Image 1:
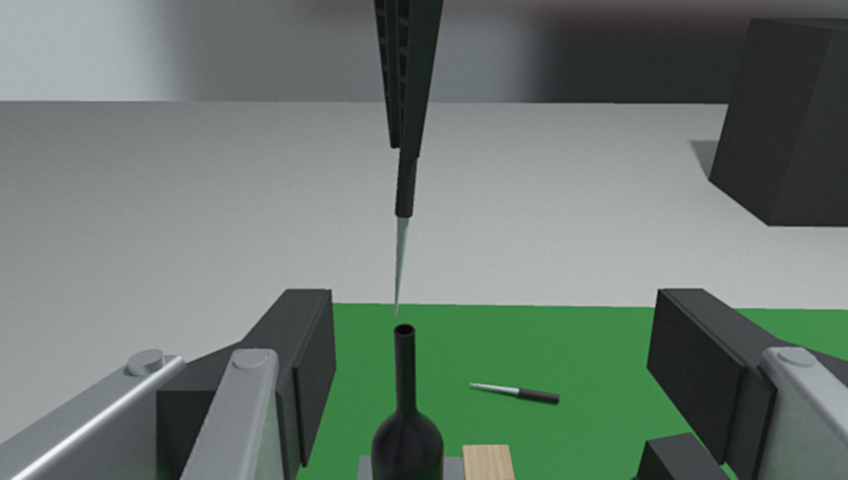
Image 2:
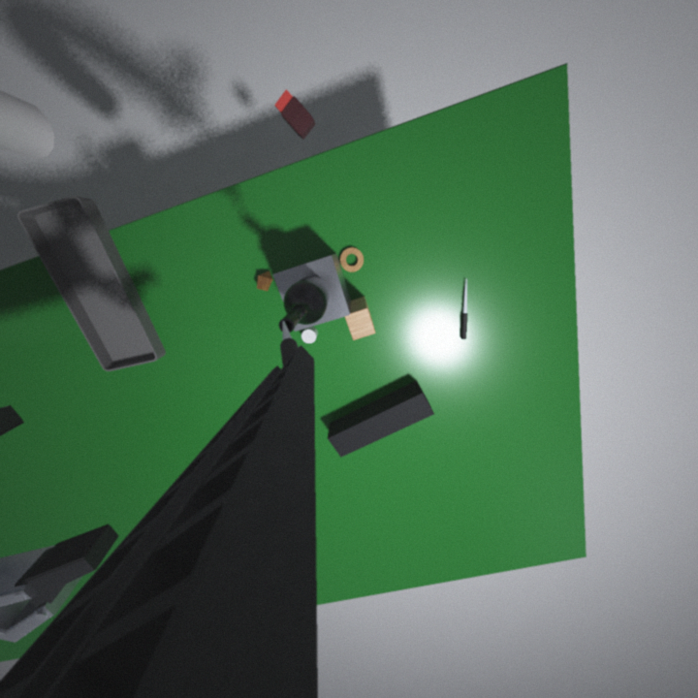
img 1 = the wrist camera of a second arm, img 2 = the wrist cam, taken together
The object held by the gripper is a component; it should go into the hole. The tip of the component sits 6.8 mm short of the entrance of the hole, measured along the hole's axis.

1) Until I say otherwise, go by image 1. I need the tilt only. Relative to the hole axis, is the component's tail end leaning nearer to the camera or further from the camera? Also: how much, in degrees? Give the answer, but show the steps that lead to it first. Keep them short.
If it were straight, the component would be seen about 53° from end-on
It's seen about 68° from end-on
Its tail end leans 68 - 53 = 15° further from the camera, so its tip points nearer to the camera
Final answer: 15 deg further

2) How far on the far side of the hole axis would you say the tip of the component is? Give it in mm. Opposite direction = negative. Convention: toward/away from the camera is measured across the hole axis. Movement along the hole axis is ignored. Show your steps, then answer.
Image 1: tip at [395, 316], hole at [404, 329]
Image 2: tip at [283, 321], hole at [286, 325]
Let g be the gap along the axis, d the offset away from image 1's camera, and s the offset to the right in image 1
s ≈ -4.3 mm
In image 1 it looks 6.3 mm out along the axis: 0.79 g + 0.62 d + 0.01 s = 6.3
In image 2 it looks -0.8 mm out along the axis: 0.34 g - 0.84 d + 0.42 s = -0.8
Solving: g = 6.8 mm, d = 1.6 mm
Final answer: 1.6
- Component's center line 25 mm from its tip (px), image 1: [399, 266]
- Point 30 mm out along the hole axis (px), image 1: [403, 276]
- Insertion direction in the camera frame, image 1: [0.00, 0.90, 0.44]
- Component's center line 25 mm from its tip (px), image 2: [285, 332]
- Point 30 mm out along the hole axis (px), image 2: [275, 339]
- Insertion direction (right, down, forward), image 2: [0.01, -0.34, 0.94]
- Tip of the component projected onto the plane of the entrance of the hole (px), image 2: [285, 319]
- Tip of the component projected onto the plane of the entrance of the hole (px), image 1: [395, 328]

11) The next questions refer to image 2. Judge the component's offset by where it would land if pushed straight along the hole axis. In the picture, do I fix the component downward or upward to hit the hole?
Fix it downward in the picture.

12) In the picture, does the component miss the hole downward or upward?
It misses upward in the picture.

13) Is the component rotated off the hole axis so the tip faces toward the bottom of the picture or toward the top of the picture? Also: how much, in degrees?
0 deg
